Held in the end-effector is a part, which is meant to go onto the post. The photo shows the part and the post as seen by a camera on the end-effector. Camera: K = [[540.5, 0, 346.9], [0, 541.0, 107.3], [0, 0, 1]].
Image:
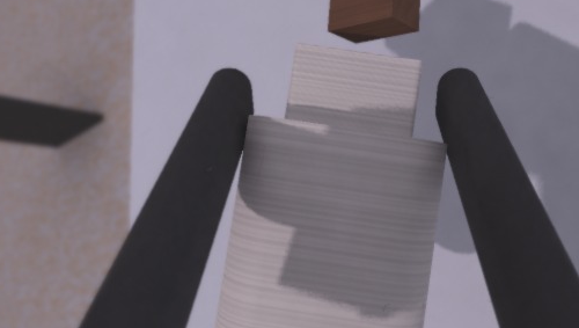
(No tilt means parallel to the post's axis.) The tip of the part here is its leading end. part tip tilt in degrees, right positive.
5
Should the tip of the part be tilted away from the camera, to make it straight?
Yes
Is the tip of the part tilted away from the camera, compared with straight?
No
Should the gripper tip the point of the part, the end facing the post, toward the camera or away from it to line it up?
Away from it
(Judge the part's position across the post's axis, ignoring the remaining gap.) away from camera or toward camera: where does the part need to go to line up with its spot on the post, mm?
toward camera, 1.8 mm
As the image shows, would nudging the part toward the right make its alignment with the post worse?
No
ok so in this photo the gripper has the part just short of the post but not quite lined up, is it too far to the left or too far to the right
too far to the left
